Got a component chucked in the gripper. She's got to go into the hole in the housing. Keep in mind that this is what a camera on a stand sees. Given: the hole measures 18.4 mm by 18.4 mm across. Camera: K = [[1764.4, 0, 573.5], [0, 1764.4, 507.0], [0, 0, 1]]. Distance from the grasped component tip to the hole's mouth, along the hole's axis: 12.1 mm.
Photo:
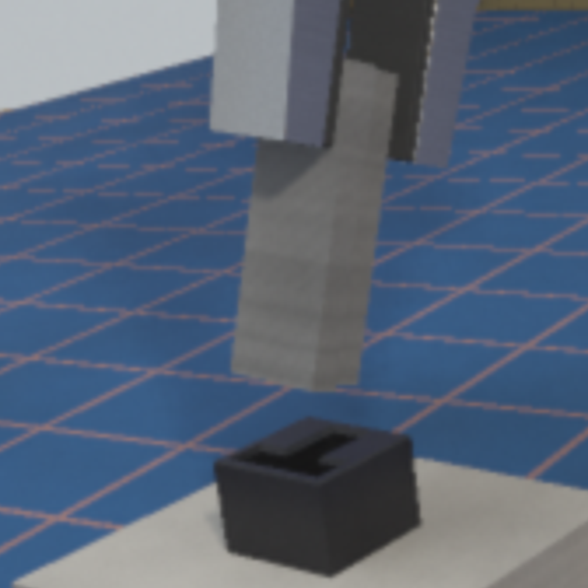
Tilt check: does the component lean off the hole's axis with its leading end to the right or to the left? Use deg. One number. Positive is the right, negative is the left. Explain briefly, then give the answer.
Leading end at [307, 381]
50 mm back along its center line: [345, 78]
If it were straight, that would be at [266, 78]
The difference has a component of 80.1 px to the right
At about 6.33 px/mm, that's 80.1 / 6.33 = 12.7 mm
Its rear end leans asin(12.7 / 50) = 15° that way, so its leading end points to the left
Answer: -15
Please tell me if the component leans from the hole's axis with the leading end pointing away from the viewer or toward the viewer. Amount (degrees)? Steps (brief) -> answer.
If it were straight, the component would be seen about 72° from end-on
It's seen about 83° from end-on
Its rear end leans 83 - 72 = 11° away from the viewer, so its leading end points toward the viewer
Answer: 11 degrees toward
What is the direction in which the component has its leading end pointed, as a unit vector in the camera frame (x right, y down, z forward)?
[-0.15, 0.98, 0.16]
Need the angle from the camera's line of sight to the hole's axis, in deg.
70
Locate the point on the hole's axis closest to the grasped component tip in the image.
[303, 380]
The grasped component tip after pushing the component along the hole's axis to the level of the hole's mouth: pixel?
[316, 449]
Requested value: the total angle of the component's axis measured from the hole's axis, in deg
18
